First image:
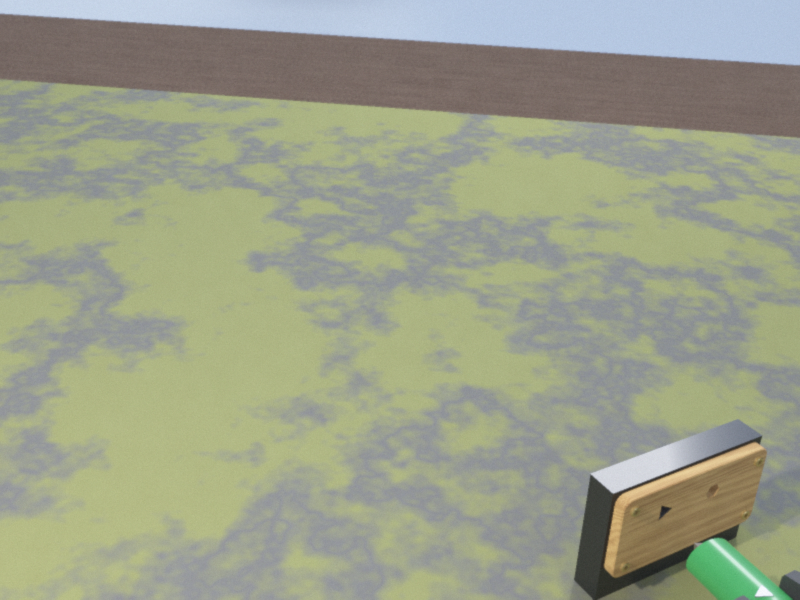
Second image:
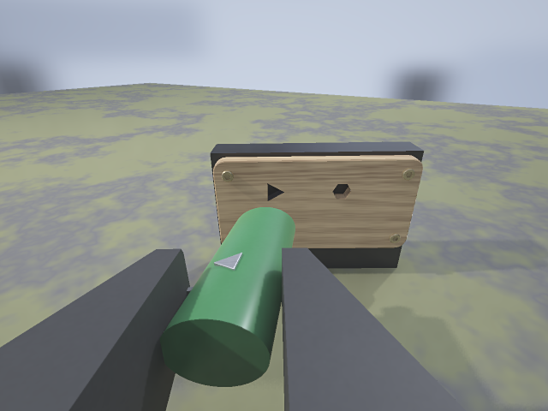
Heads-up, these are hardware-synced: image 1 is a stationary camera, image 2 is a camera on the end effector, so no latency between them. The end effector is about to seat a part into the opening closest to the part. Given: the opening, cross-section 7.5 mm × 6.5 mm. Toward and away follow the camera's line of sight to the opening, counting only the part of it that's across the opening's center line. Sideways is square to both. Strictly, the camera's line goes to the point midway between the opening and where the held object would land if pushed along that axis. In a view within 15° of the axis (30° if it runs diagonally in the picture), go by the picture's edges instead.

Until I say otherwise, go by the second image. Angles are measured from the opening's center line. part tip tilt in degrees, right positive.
8.8

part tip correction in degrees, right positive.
-8.8

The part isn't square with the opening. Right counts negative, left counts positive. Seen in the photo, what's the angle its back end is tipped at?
8.8°

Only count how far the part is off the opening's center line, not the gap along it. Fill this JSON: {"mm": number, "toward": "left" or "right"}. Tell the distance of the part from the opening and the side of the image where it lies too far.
{"mm": 2, "toward": "left"}

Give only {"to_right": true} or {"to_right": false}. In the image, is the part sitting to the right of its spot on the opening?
{"to_right": false}

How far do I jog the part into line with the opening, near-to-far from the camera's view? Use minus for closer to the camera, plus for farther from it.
-1 mm

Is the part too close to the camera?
No.

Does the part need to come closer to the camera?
Yes.

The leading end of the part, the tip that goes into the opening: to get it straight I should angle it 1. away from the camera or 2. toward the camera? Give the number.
2

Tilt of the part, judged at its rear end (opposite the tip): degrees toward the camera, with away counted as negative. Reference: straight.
5.3°

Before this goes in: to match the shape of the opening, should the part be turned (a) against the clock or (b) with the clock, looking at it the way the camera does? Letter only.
b

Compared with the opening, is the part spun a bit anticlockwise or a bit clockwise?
anticlockwise

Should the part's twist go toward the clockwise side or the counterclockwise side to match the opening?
clockwise
